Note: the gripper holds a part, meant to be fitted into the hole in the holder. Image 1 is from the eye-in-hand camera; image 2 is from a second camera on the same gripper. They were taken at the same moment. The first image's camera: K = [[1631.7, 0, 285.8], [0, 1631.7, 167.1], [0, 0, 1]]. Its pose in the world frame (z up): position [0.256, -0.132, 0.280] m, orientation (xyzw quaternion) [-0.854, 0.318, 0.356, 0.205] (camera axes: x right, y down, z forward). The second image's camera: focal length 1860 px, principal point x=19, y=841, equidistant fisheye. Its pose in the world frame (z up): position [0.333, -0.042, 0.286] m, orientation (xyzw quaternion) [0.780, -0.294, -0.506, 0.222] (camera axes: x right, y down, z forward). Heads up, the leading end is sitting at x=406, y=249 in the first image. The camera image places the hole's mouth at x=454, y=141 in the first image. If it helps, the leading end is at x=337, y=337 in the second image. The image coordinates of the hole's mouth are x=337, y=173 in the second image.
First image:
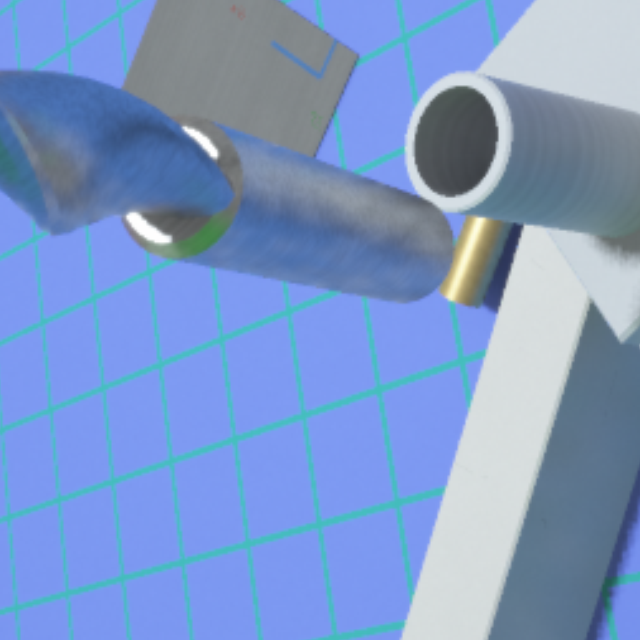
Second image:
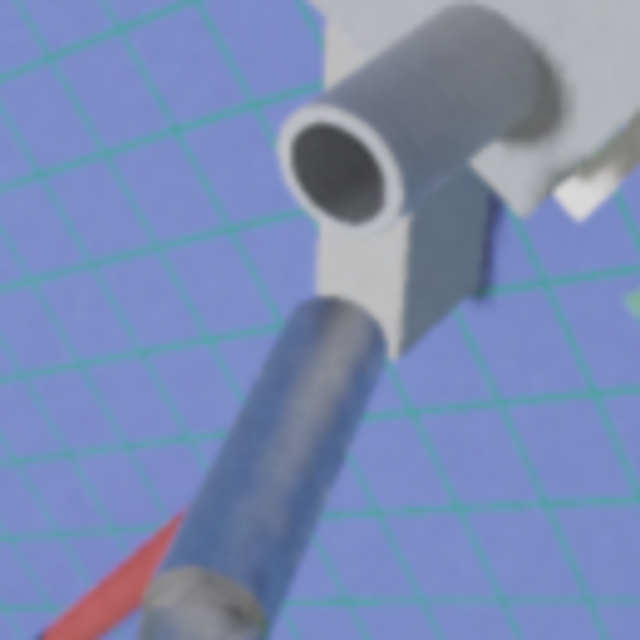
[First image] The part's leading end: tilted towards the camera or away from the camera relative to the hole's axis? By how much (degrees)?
Away, 21 deg
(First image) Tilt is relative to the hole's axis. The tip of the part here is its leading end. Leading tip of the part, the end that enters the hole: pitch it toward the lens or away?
Toward the lens
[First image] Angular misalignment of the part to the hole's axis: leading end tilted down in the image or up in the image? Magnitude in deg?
Down, 4 deg
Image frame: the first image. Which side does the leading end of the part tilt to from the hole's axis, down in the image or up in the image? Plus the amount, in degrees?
Down, 4 deg
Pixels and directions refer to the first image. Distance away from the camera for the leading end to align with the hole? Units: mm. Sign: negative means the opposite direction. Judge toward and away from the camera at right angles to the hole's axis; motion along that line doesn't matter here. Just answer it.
7.1
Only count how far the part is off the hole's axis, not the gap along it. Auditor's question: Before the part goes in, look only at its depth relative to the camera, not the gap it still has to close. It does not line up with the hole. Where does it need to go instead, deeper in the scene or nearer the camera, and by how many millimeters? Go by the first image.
Deeper in the scene, 7.1 mm
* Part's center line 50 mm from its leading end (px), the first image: x=197, y=191
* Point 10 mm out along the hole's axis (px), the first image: x=399, y=130
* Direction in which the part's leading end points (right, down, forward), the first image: [0.44, 0.15, 0.89]
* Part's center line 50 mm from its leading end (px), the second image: x=215, y=598
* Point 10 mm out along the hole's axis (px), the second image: x=289, y=211
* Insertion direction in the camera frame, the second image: [0.66, -0.64, 0.39]
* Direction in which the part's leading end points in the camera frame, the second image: [0.36, -0.70, 0.62]
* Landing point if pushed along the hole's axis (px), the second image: x=397, y=285
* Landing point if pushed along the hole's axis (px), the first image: x=479, y=259
